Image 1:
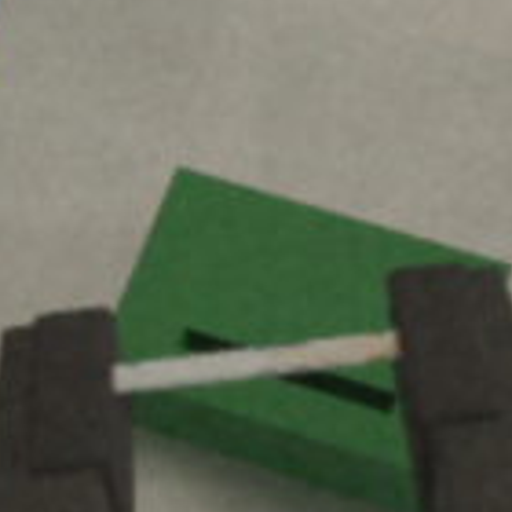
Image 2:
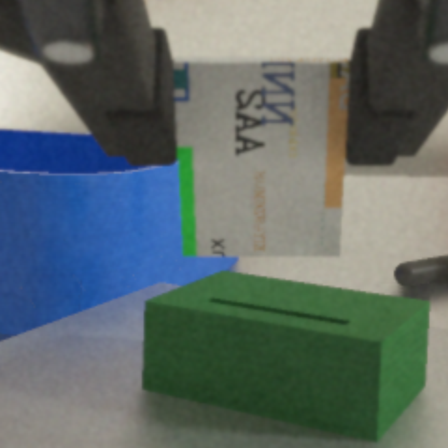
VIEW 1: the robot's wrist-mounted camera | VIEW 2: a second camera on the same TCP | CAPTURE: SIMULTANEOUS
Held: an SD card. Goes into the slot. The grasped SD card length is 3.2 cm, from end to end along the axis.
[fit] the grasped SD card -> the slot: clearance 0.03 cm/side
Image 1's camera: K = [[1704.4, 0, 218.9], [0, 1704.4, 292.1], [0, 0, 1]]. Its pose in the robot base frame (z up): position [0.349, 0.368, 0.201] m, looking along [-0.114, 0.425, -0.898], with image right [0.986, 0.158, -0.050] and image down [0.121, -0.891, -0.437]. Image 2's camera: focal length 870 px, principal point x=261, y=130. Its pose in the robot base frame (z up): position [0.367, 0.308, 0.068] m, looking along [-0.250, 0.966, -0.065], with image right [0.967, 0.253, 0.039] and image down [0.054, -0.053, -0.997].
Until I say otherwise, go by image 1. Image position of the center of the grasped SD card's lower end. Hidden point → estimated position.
x=263, y=365

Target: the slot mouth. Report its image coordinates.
x=286, y=369

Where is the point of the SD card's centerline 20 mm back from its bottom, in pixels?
x=258, y=363

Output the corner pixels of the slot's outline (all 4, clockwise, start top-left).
x=184, y=326, x=398, y=393, x=390, y=414, x=176, y=347

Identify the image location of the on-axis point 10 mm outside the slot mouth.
x=284, y=331

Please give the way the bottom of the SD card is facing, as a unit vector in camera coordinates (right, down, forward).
[0.04, 0.05, 1.00]

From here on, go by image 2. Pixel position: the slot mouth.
x=275, y=310

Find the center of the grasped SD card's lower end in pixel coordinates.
x=261, y=253

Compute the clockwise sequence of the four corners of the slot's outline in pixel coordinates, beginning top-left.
x=203, y=301, x=211, y=297, x=351, y=320, x=345, y=325

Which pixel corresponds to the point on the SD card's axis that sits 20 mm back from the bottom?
x=261, y=137

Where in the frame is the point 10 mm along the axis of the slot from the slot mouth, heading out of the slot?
x=277, y=248

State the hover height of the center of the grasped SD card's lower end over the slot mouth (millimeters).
9.7

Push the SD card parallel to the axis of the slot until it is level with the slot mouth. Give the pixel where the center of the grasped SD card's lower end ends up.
x=258, y=316

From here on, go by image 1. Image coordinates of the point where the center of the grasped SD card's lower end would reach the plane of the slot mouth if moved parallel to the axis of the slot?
x=265, y=401

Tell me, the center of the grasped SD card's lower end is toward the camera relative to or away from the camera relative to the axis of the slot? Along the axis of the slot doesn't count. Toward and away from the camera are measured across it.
Toward

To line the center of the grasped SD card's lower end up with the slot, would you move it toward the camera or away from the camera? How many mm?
3.5 mm away

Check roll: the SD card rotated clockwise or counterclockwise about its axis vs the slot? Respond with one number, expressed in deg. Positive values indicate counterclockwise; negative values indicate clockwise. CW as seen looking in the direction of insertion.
26.1

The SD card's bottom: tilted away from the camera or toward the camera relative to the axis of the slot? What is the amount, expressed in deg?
22.9 deg away

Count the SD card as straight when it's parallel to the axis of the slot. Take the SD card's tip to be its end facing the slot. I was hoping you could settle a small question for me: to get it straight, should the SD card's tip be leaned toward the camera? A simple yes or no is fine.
Yes

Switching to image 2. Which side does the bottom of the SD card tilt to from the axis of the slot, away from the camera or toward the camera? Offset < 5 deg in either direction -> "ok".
Away

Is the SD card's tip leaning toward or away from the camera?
It's leaning away from the camera.
